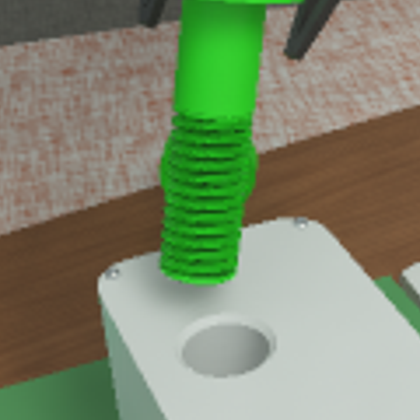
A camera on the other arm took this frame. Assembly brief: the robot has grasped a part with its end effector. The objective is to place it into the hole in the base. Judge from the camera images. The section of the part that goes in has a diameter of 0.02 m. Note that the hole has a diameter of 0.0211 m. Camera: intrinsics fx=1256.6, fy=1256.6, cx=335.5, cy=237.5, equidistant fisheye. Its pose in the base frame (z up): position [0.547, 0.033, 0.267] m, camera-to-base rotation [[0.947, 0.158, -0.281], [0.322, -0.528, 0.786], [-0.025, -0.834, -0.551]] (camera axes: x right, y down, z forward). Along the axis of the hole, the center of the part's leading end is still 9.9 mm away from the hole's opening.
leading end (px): (198, 270)
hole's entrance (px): (225, 344)
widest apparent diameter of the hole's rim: 88 px
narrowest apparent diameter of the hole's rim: 54 px
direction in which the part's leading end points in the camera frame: [-0.13, 0.93, 0.34]
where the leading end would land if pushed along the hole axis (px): (201, 303)
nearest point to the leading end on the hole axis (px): (222, 311)
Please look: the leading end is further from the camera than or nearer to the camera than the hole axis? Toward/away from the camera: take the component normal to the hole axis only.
further
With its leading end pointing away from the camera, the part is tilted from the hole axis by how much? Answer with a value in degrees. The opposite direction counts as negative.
-12
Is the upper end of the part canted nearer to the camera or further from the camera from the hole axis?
further
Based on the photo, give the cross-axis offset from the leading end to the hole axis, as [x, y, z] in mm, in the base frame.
[12.2, -13.6, 0.0]
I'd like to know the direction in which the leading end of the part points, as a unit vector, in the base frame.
[-0.07, -0.27, -0.96]
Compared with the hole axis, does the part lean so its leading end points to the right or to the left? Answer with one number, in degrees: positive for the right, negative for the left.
-10
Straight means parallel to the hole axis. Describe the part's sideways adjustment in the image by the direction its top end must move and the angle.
Left, 10°
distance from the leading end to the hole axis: 18 mm
